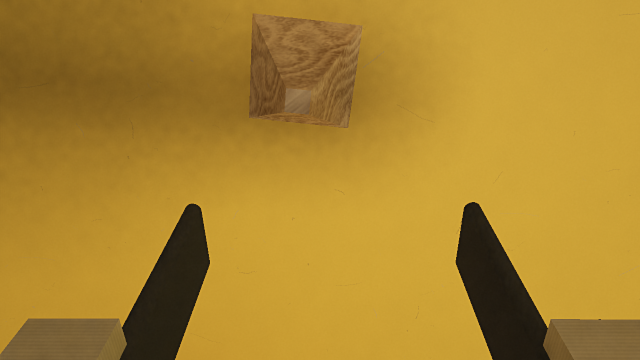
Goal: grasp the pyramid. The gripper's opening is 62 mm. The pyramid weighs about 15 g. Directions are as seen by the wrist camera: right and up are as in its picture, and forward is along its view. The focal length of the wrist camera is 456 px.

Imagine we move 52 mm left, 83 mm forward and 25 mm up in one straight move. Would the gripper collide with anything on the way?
No
